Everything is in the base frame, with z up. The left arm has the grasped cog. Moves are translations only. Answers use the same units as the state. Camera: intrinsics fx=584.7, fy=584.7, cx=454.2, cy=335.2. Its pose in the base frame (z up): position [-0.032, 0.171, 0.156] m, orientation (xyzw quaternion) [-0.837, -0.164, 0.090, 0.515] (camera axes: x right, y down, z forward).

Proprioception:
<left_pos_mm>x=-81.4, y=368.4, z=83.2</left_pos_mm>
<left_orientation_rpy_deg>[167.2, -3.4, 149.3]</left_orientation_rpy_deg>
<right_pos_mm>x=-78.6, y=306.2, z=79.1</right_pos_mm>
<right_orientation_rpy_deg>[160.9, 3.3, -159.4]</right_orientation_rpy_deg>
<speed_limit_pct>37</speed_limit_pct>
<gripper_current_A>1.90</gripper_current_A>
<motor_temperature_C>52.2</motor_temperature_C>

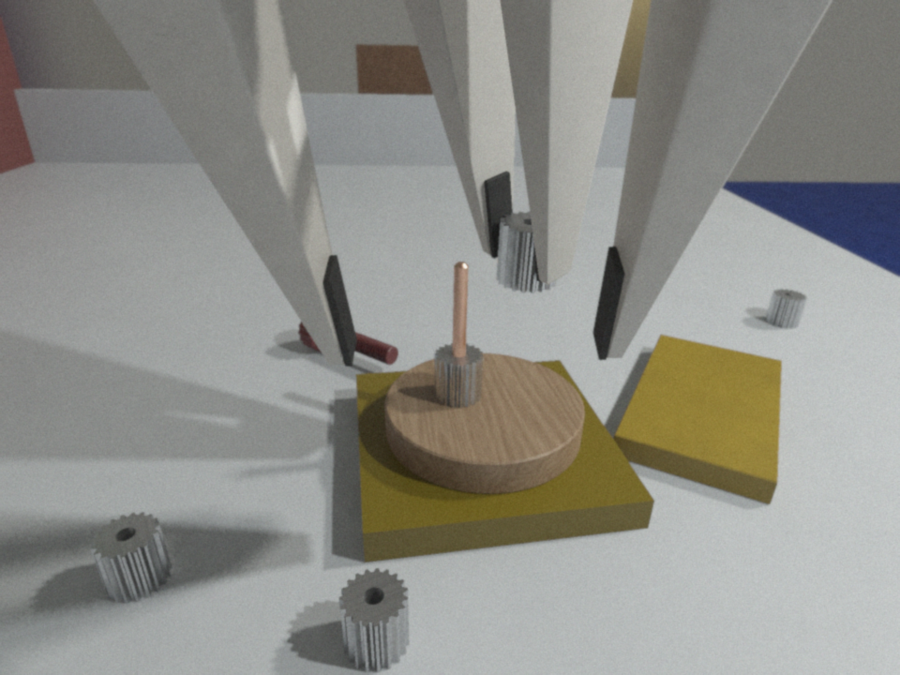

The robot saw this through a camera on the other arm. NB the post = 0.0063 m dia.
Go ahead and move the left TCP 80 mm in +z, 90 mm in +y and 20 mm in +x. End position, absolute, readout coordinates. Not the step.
x=-61.4, y=458.4, z=163.2
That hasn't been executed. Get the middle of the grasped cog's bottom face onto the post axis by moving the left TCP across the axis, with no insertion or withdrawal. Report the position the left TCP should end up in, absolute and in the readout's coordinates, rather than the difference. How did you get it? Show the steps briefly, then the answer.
Now at x=-81.4, y=368.4, z=83.2
Move by x=-34.1, y=21.9, z=0.0
x: -81.4 - 34.1 = -115.5
y: 368.4 + 21.9 = 390.3
z: 83.2 + 0.0 = 83.2
Answer: x=-115.5, y=390.3, z=83.2
